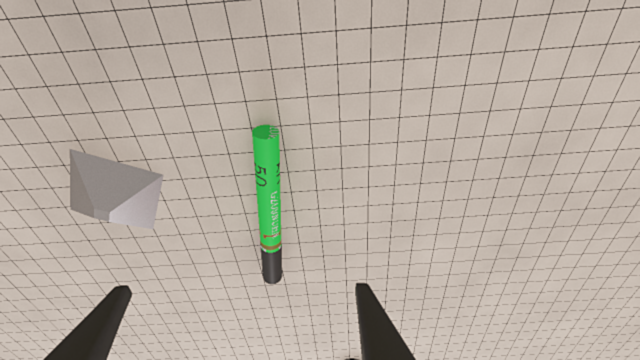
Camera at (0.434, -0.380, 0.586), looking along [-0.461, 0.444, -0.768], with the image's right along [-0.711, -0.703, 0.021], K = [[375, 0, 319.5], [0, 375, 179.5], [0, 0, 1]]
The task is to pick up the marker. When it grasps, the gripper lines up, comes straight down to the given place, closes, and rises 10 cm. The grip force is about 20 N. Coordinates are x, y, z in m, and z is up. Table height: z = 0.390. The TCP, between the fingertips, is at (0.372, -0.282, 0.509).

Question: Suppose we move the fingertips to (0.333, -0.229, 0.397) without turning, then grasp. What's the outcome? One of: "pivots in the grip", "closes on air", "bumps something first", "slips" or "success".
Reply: success
